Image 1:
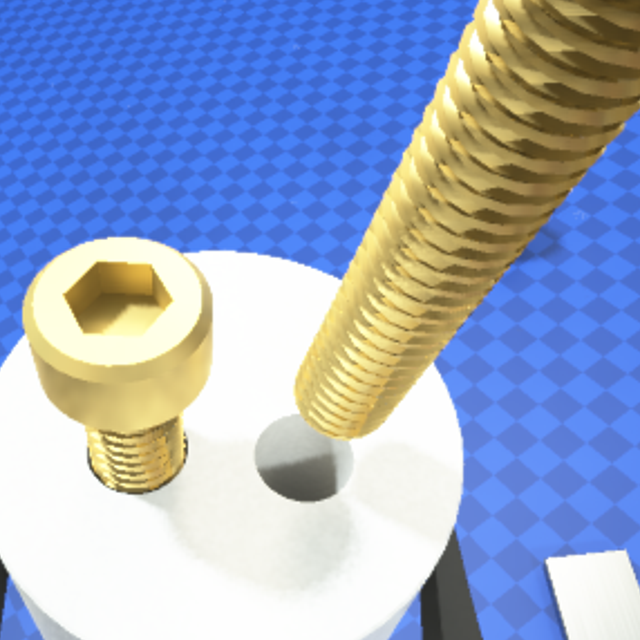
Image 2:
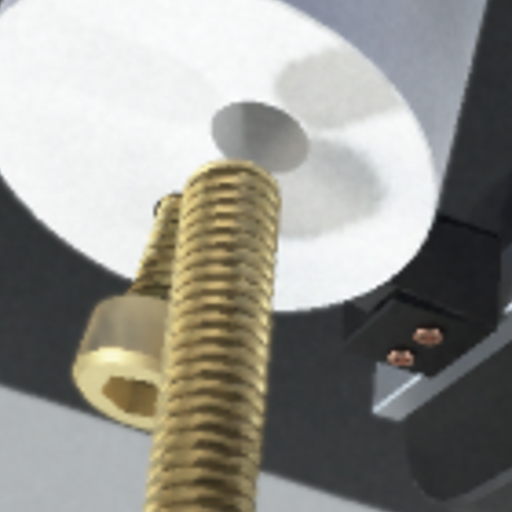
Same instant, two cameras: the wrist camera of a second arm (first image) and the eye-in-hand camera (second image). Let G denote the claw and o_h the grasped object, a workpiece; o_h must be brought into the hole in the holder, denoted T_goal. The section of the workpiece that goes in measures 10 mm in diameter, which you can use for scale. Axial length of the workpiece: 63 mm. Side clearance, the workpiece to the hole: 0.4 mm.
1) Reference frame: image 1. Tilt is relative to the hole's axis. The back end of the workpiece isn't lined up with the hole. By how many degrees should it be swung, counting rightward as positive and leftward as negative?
-9°
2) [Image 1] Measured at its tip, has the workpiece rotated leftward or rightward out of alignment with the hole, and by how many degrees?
Leftward, 9°
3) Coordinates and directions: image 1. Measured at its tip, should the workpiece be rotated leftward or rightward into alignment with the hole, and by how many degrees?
Rightward, 9°
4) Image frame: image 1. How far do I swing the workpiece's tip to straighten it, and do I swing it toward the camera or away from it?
6°, toward the camera
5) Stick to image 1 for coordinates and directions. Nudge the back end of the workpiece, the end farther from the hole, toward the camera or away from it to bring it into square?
Away from it
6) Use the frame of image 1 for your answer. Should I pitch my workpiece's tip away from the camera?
No.
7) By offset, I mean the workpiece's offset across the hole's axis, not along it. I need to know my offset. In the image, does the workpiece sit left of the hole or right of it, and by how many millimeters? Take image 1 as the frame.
Right of it, 2 mm
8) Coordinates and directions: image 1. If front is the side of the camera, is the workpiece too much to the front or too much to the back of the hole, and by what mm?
Too much to the back, 2 mm.
